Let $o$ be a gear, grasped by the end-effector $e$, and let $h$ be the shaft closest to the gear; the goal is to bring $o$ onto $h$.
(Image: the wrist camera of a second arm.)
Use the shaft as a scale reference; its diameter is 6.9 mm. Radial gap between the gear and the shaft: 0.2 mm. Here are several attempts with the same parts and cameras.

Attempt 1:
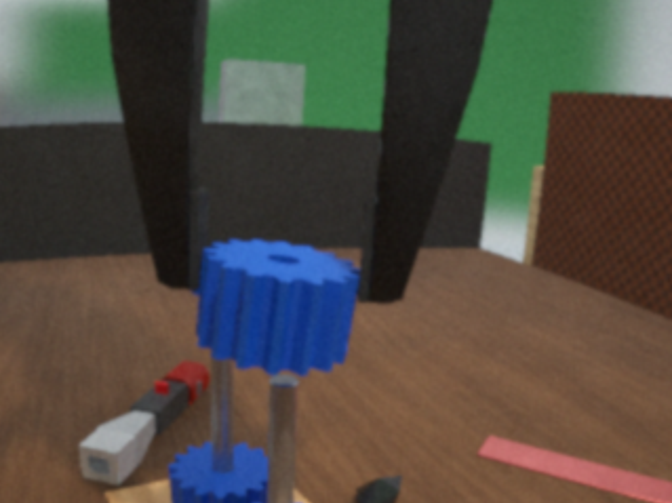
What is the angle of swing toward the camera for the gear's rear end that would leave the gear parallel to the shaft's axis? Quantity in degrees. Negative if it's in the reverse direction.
-2
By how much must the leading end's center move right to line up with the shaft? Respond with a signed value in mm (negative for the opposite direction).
3.2
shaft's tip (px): (284, 379)
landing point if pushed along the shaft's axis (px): (270, 379)

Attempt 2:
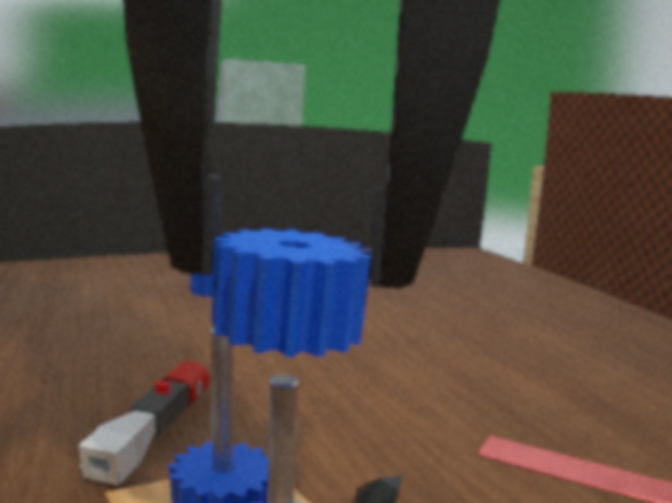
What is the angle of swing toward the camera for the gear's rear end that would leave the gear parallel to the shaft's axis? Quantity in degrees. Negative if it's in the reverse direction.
-1
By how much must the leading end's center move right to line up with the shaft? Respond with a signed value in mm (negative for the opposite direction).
-0.2
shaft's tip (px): (284, 379)
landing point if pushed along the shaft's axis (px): (285, 376)
